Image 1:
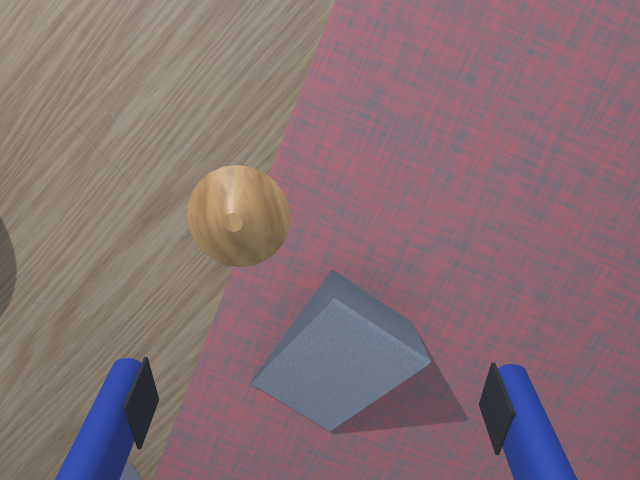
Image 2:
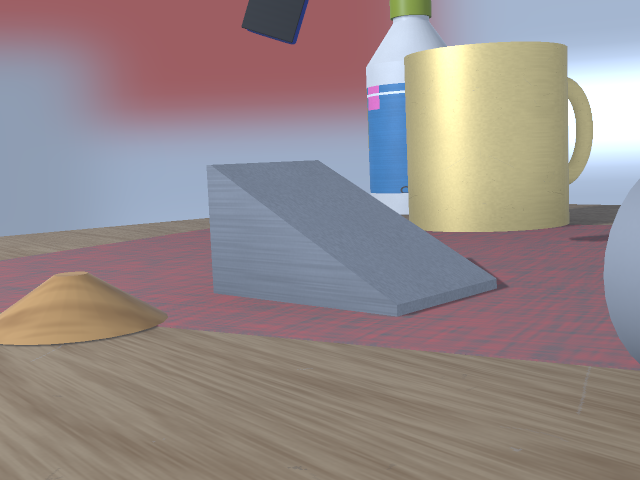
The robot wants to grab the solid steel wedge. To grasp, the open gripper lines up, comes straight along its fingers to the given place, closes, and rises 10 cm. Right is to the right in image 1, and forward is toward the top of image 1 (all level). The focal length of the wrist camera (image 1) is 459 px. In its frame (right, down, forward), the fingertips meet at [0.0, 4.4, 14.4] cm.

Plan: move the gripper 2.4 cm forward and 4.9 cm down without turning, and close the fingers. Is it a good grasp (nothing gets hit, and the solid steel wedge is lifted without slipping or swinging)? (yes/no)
no
